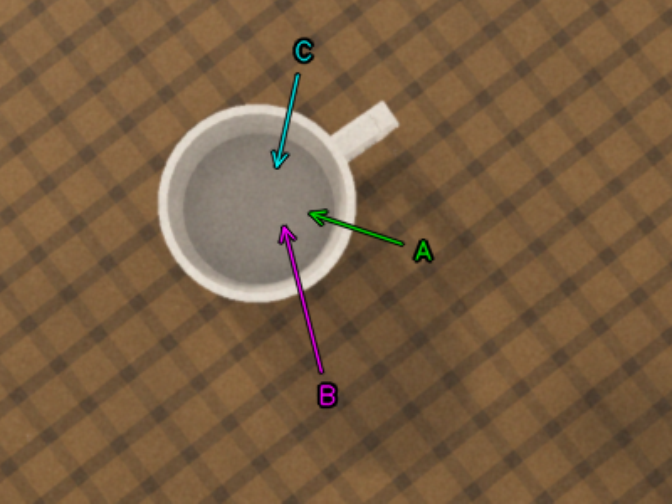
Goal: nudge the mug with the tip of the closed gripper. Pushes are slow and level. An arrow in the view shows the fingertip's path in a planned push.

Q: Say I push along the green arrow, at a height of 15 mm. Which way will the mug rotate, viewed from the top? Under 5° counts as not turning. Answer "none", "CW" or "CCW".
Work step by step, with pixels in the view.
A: The push goes from (402, 244) to (311, 213).
In the view, it goes mostly left.
The center of mass is at (269, 198).
The push's line passes through the center of mass.
Pushing left, through the center of mass, slides it with almost no turn.
Answer: none
